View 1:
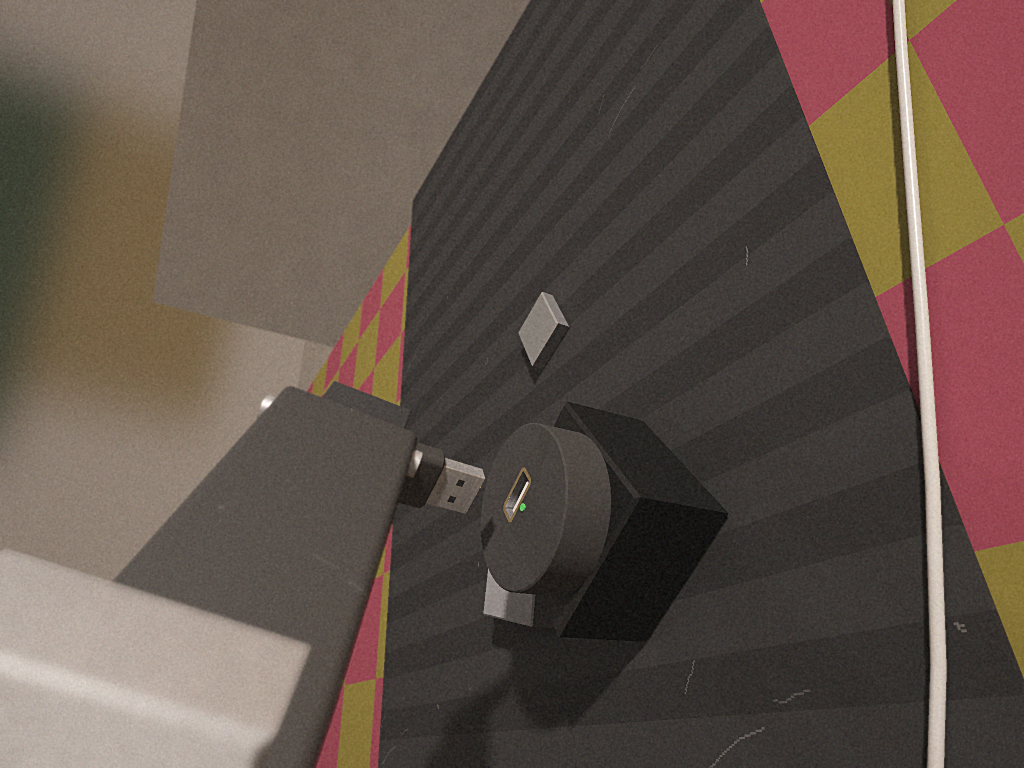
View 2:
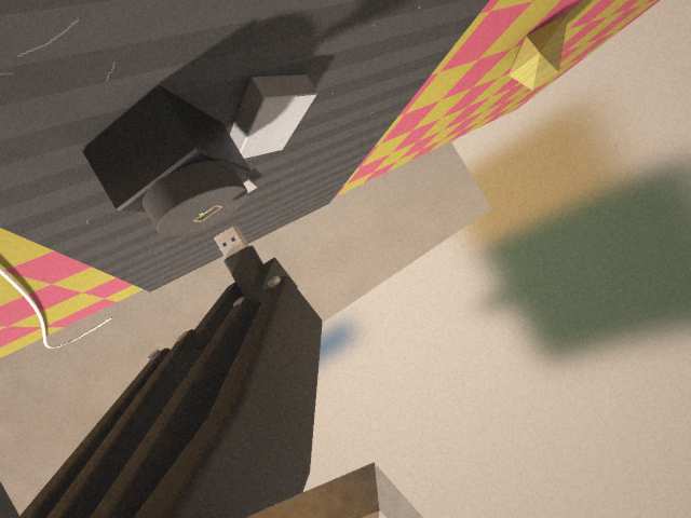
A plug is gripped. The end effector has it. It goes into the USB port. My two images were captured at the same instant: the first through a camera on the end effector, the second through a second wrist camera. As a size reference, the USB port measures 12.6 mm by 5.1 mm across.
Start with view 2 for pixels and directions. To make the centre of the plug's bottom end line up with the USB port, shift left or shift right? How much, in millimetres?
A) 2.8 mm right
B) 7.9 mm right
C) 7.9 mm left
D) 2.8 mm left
D

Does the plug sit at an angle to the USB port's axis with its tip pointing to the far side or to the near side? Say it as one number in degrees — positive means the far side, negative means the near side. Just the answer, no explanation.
-6.8

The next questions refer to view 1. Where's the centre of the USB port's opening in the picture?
(516, 494)

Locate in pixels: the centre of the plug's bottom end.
(474, 491)

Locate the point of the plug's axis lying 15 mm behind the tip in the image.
(421, 476)

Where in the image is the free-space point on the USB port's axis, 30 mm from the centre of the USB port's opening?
(411, 477)

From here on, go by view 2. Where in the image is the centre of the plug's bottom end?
(225, 231)

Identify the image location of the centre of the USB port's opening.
(208, 213)

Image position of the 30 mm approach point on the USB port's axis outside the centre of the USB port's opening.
(239, 267)

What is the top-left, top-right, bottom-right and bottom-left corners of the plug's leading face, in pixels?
(213, 237), (232, 225), (237, 225), (217, 236)

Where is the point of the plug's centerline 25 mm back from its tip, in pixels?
(251, 275)

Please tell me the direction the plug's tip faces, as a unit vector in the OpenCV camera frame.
[-0.48, -0.87, -0.09]

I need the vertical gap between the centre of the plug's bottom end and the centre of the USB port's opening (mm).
11.2 mm

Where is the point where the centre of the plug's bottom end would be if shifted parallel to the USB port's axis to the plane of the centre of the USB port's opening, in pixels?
(213, 211)

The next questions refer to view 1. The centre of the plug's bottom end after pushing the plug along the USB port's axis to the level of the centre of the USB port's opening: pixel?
(511, 497)

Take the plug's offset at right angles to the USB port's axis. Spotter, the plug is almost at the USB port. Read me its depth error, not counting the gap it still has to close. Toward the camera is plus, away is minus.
-2.6 mm

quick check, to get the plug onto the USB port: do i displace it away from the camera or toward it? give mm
toward the camera, 2.6 mm
